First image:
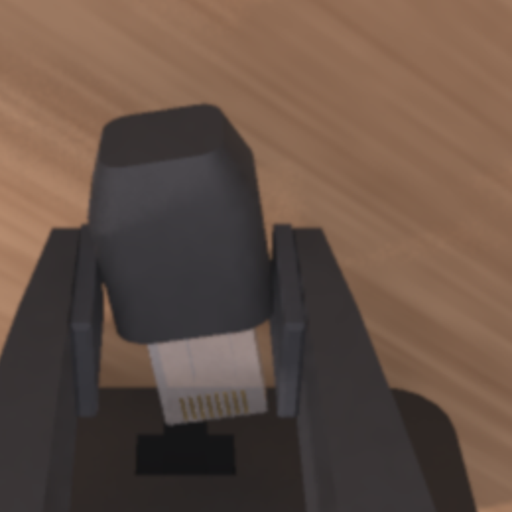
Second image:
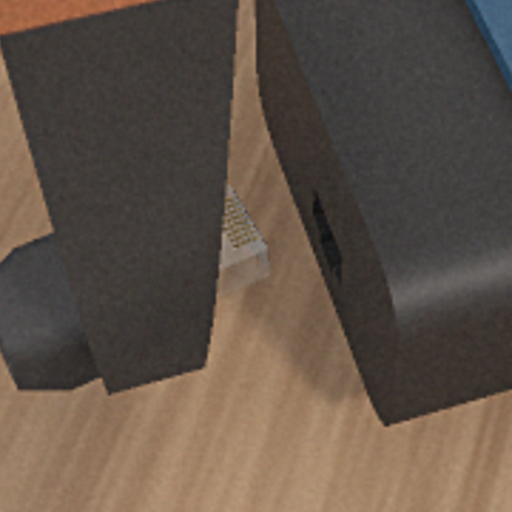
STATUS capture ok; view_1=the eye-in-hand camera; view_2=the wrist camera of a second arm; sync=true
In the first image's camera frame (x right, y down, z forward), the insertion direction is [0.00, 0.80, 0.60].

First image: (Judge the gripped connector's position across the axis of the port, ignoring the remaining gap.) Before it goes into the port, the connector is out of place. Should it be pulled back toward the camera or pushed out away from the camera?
Pushed out
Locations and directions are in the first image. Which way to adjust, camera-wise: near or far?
Far.
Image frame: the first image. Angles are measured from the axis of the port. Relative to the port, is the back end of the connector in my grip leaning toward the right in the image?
No
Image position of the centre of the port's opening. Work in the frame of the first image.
[185, 454]
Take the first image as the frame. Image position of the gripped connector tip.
[216, 400]
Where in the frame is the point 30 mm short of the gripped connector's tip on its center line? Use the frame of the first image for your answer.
[171, 183]
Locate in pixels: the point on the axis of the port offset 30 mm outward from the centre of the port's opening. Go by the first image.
[186, 253]
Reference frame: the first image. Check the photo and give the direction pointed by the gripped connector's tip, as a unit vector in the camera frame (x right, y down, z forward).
[0.17, 0.80, 0.58]
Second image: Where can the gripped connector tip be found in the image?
[250, 229]
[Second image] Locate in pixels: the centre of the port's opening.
[327, 236]
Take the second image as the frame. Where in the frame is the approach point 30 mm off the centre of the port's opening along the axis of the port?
[108, 294]
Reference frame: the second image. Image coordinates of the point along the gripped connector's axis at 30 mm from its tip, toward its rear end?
[40, 320]
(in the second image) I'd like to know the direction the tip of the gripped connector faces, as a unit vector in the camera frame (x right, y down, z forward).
[0.88, -0.36, 0.32]
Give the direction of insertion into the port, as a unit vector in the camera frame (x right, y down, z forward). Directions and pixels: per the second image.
[0.95, -0.23, 0.22]
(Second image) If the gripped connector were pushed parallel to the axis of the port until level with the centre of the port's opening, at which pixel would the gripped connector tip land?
[319, 211]
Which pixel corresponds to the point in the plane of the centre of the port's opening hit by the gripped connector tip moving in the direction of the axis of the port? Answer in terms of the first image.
[214, 459]
